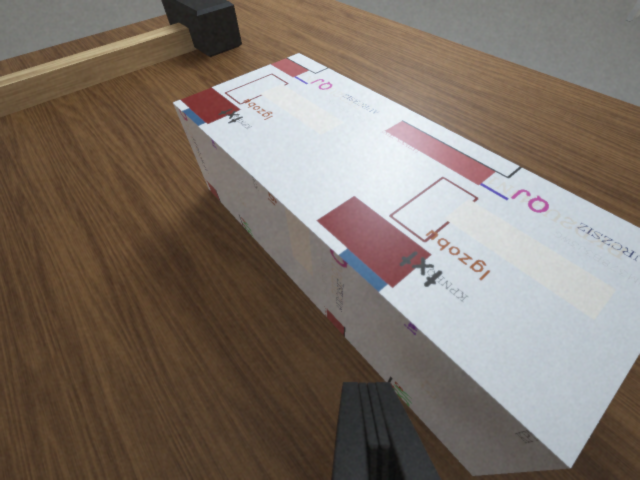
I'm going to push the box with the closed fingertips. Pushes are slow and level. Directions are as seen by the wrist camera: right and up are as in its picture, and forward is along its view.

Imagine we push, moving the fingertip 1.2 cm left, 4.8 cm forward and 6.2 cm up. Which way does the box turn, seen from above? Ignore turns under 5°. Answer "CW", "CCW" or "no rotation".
no rotation

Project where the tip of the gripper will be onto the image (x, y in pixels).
(323, 217)

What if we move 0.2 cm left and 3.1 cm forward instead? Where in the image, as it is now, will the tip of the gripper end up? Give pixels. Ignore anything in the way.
(349, 375)

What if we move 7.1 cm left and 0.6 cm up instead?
(122, 398)

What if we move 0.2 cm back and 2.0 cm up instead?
(367, 352)

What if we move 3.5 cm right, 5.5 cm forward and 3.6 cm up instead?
(424, 274)
